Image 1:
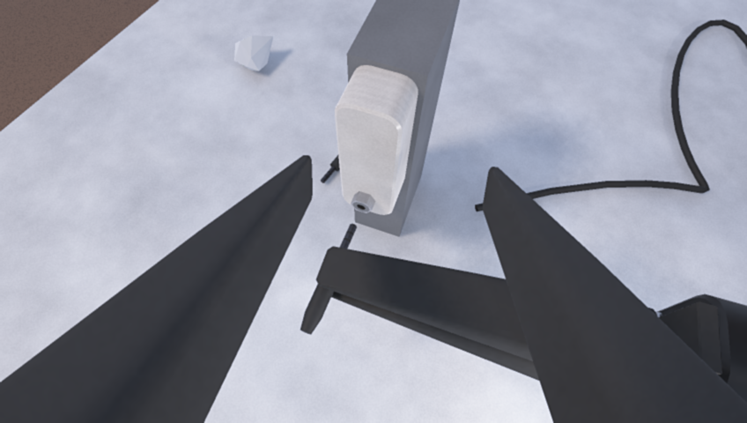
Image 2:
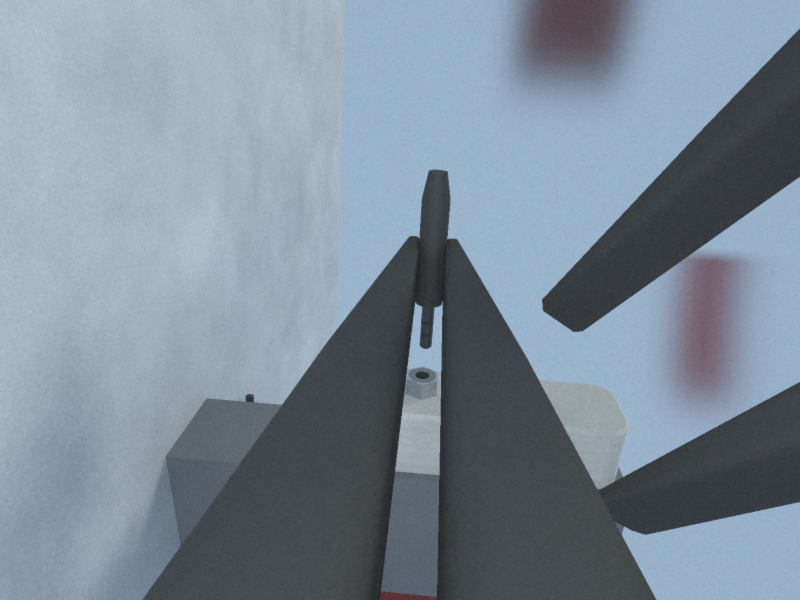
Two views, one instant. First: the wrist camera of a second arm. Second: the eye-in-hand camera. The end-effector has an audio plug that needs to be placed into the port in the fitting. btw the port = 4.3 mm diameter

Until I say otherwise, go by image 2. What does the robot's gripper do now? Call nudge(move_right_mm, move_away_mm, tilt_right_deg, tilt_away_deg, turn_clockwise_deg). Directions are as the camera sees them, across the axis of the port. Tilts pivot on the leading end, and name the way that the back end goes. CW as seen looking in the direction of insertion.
nudge(-0.3, 0.2, 0, -1, 0)
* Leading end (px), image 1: (353, 225)
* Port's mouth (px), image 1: (361, 207)
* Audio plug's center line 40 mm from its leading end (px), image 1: (316, 308)
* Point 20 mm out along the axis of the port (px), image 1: (345, 245)
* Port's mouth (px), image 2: (422, 375)
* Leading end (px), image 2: (425, 346)
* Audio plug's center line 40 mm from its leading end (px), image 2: (435, 210)
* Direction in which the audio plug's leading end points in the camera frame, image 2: [-0.05, 0.92, 0.39]
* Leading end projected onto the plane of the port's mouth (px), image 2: (423, 375)
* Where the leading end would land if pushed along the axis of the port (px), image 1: (361, 206)
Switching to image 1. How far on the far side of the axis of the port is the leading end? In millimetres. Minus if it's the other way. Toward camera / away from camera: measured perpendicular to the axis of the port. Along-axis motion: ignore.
0
